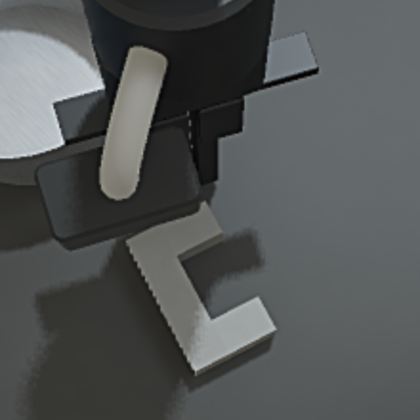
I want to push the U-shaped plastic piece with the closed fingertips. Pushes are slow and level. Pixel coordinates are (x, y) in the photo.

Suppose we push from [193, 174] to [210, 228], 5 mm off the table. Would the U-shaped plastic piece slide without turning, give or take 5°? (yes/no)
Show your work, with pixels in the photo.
In the photo, it goes mostly down.
The center of mass is at [193, 291].
The push's line passes right of the center of mass.
Pushing down, right of the center of mass, turns it clockwise.
Answer: no
